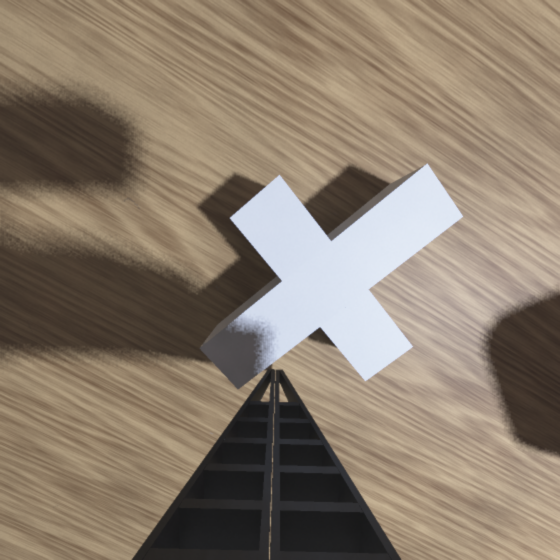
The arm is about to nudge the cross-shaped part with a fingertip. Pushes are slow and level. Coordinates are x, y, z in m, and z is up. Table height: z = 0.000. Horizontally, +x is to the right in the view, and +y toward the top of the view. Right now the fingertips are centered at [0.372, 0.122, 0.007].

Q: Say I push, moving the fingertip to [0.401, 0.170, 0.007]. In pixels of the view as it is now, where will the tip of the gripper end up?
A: [340, 276]

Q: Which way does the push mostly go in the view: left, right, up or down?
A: up

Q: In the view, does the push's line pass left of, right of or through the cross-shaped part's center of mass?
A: Right of it

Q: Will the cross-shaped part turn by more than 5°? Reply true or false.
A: true

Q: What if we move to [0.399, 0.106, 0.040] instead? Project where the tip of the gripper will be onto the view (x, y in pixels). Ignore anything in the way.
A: [350, 472]
